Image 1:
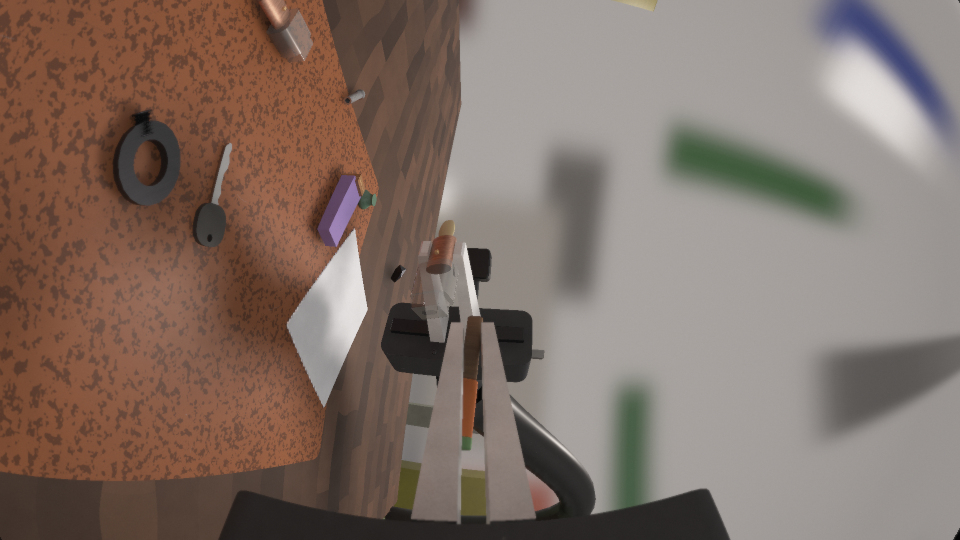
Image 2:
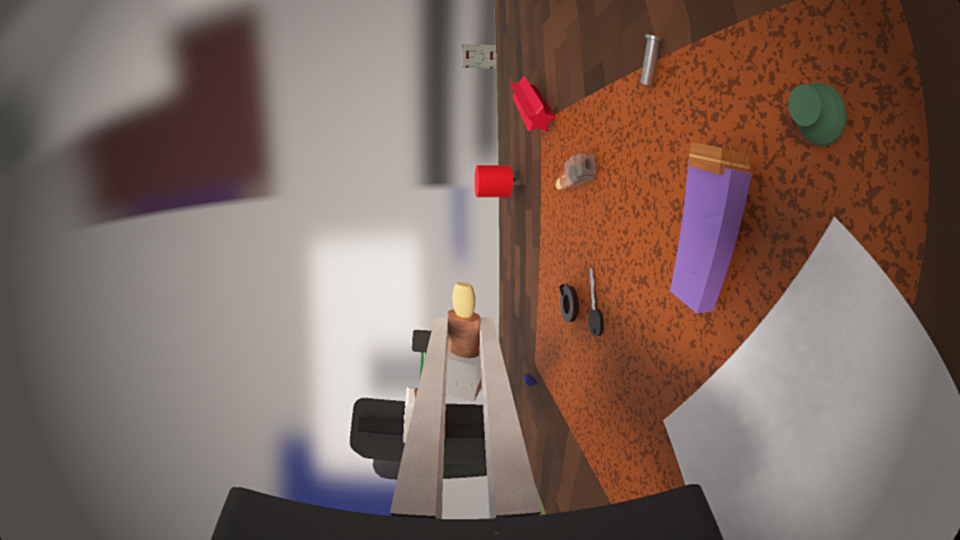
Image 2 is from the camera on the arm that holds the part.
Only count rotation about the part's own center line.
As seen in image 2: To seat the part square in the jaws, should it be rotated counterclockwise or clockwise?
counterclockwise
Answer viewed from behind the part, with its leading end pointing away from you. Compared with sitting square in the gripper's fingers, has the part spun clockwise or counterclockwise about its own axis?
clockwise
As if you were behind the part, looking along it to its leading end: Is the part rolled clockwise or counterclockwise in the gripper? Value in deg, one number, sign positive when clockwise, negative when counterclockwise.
+20.4
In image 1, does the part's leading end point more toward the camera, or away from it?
toward
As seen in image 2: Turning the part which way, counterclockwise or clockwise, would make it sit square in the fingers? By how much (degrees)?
counterclockwise, 20.4 degrees
